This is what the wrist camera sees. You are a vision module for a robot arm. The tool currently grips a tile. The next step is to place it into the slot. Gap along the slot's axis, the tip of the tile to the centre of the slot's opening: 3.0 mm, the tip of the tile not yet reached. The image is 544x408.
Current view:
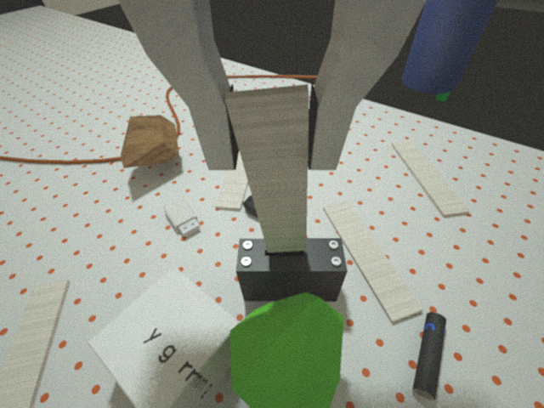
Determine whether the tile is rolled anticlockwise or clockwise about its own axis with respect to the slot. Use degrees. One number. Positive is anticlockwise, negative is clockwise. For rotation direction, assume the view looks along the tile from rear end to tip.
1
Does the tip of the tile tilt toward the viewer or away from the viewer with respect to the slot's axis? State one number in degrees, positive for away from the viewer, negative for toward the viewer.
8
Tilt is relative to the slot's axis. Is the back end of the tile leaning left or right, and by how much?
Left, 3°
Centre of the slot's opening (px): (284, 252)
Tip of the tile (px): (286, 248)
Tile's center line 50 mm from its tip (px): (280, 197)
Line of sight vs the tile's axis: 24°
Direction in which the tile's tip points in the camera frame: [0.10, 0.54, 0.83]
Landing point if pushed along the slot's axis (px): (286, 251)
